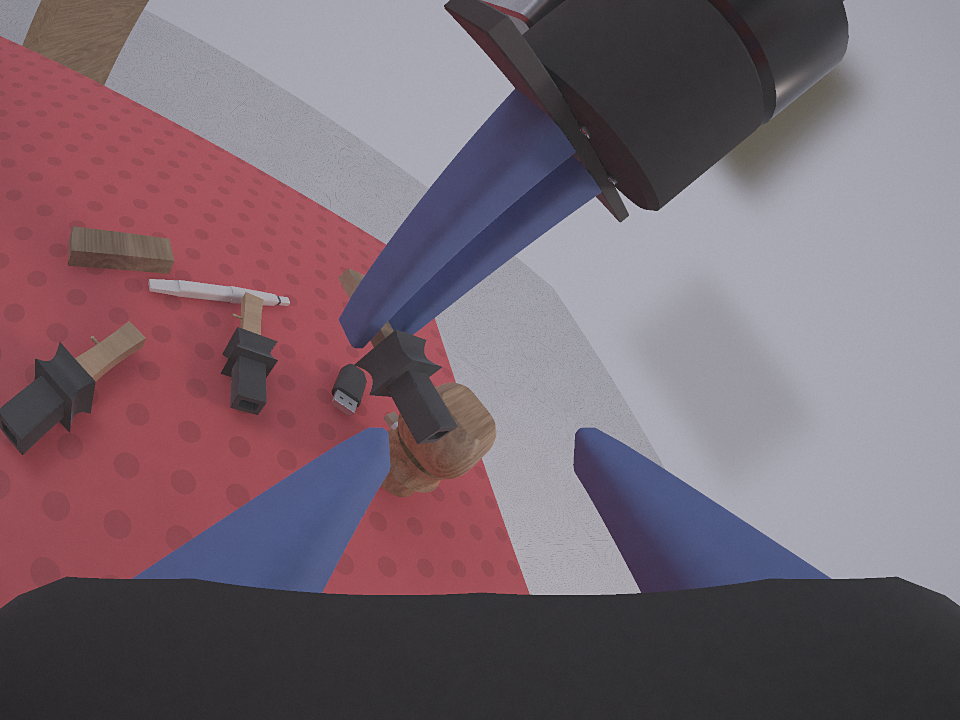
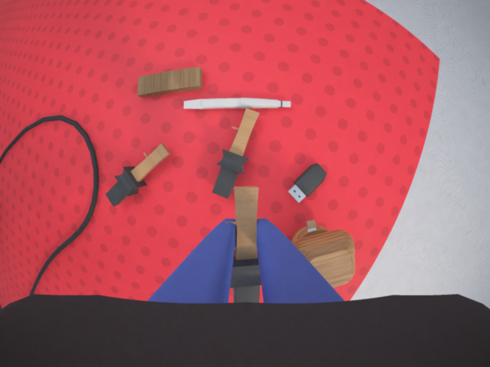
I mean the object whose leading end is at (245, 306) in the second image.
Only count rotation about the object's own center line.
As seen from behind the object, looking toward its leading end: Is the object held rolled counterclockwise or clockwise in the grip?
Counterclockwise

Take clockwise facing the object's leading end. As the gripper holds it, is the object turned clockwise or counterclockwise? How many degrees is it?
Clockwise, 10°
